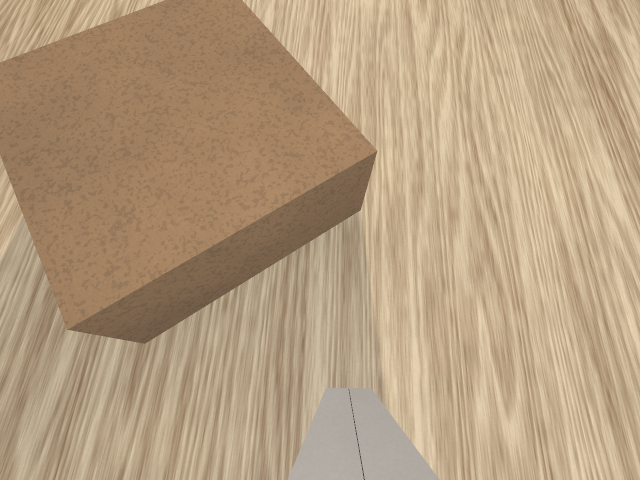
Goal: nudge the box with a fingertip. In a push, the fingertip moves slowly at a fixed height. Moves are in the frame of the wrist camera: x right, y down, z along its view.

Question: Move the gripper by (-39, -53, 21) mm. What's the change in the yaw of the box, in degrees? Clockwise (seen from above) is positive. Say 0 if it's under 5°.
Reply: 0

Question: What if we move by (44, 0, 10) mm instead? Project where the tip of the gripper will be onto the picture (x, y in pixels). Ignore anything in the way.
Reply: (479, 388)

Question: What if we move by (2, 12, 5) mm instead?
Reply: (351, 433)

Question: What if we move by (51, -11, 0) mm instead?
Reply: (516, 366)
